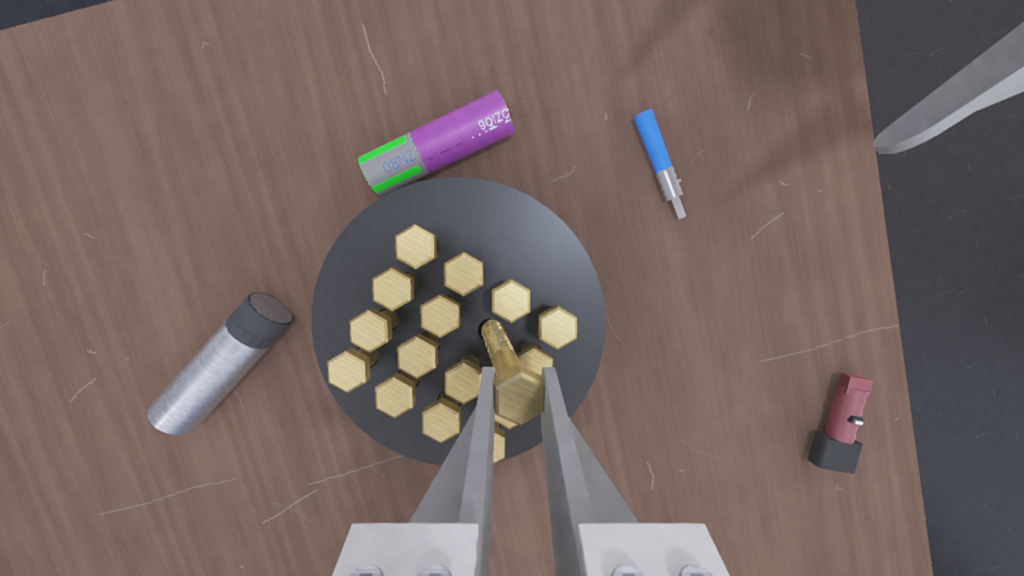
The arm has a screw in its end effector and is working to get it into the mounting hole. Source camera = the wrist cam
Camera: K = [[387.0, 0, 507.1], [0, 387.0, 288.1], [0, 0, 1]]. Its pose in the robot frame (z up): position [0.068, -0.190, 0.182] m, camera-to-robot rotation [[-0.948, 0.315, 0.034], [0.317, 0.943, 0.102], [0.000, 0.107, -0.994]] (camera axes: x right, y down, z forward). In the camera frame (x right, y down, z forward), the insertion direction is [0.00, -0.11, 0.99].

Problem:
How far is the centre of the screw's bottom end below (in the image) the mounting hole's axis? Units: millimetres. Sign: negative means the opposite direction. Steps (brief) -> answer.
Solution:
Tip at (491, 329), mounting hole at (489, 330)
Gap along the axis ≈ 3.2 mm
Pushed straight in, it lands at (492, 327)
Its miss has a component of 2.9 px toward the top of the picture
Scale that way ≈ 2.56 px/mm
Offset = 2.9 / 2.56 = 1.1 mm
=> -1.1
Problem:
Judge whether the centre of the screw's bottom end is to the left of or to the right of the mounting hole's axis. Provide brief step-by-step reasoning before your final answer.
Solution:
Tip at (491, 329), mounting hole at (489, 330)
Gap along the axis ≈ 3.2 mm
Pushed straight in, it lands at (492, 327)
Its miss has a component of 2.6 px to the right
Scale that way ≈ 2.61 px/mm
Offset = 2.6 / 2.61 = 1.0 mm
=> right
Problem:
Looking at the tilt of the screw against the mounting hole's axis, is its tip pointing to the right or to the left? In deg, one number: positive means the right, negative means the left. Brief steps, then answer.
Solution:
Tip at (491, 329)
50 mm back along its center line: (518, 393)
If it were straight, that would be at (483, 372)
The difference has a component of 34.4 px to the right
At about 4.01 px/mm, that's 34.4 / 4.01 = 8.6 mm
Its back end leans asin(8.6 / 50) = 10° that way, so its tip points to the left
=> -10
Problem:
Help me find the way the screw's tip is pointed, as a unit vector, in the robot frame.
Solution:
[0.13, -0.16, -0.98]
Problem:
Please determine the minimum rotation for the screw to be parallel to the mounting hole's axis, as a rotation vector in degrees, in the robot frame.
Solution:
[9, 7, 0]
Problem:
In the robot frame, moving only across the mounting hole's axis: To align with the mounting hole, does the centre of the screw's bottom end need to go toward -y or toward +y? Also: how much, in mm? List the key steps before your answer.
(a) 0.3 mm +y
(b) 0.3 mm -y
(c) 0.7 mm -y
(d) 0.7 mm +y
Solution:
Move to the right ≈ -1.0 mm, along [-0.95, 0.32, 0.00]
Move toward the bottom of the picture ≈ 1.1 mm, along [0.32, 0.95, 0.00]
y: -1.0 × 0.32 + 1.1 × 0.95 = 0.7 mm
=> d
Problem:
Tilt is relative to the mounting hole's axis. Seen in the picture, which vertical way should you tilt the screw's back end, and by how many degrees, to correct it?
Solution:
Up, 7°
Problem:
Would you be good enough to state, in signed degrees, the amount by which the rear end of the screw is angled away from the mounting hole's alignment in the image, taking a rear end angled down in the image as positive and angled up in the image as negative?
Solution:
+7°
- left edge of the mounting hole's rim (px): (477, 330)
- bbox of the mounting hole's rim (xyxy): [477, 318, 501, 342]
